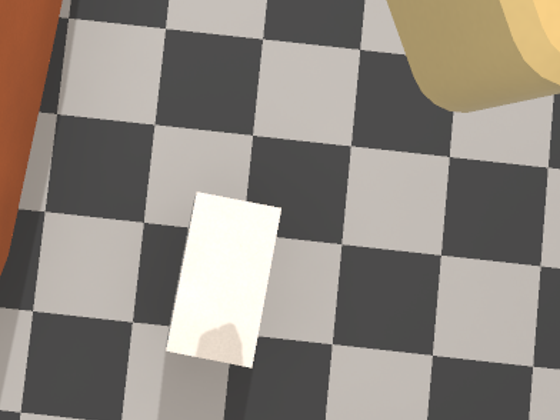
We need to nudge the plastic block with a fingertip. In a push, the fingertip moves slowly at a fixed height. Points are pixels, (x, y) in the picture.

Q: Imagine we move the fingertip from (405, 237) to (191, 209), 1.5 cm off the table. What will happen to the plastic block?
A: It slides, and turns counterclockwise by about 60° (seen from above).
